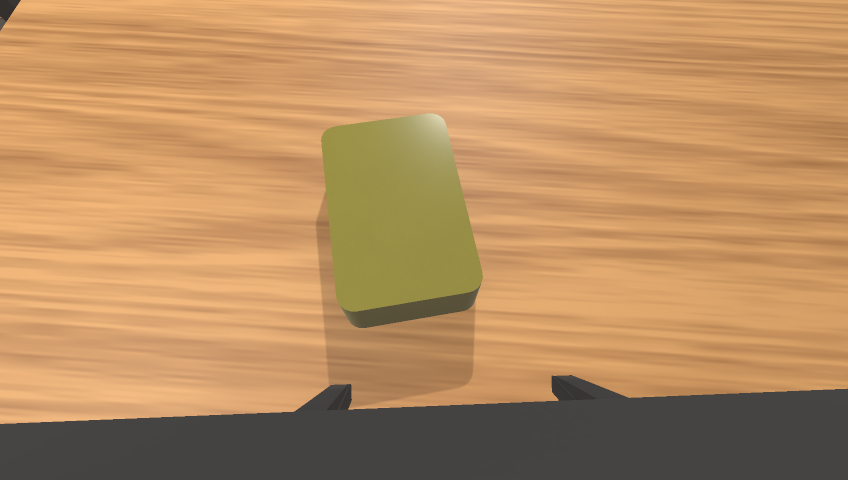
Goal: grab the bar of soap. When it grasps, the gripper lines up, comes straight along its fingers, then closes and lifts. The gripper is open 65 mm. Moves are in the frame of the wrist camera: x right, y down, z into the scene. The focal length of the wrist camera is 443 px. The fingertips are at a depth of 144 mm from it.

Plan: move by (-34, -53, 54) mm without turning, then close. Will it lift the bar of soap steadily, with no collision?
No.

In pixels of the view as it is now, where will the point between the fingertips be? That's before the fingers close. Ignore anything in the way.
(367, 228)

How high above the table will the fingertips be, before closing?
12 mm

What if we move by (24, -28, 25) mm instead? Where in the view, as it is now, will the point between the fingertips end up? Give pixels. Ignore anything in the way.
(510, 292)

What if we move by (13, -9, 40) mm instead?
(476, 333)

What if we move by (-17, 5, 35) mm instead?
(405, 371)
